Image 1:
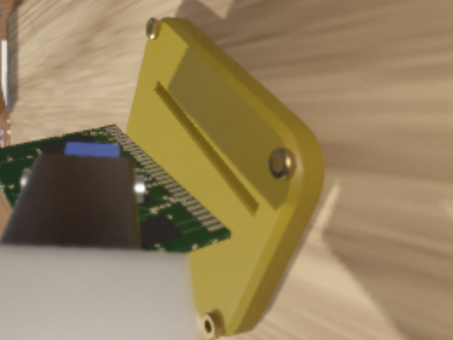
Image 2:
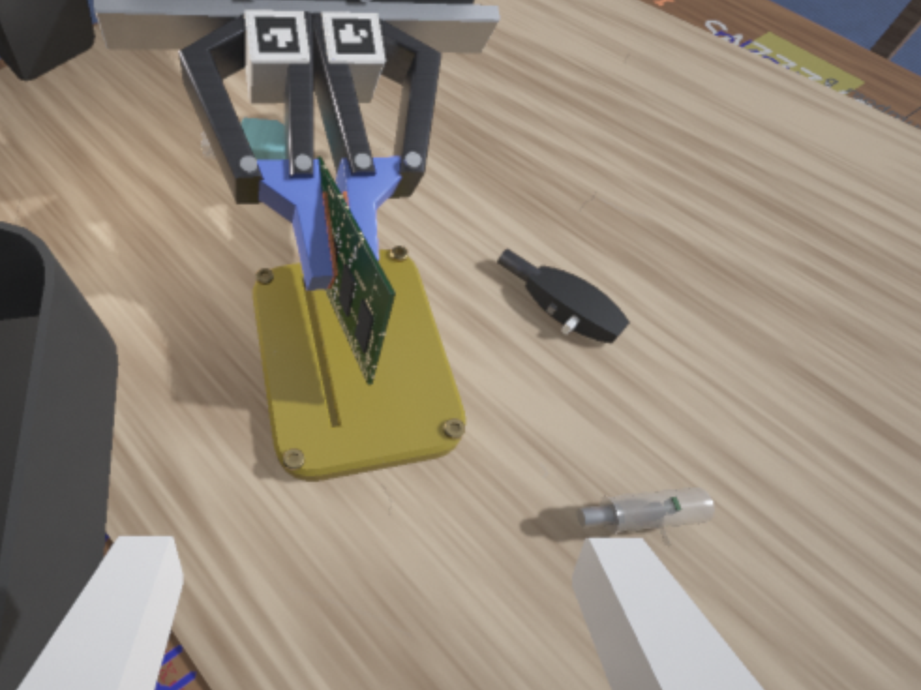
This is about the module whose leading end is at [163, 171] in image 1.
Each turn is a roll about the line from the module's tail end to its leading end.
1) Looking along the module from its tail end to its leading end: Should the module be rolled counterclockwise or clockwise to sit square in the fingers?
Clockwise
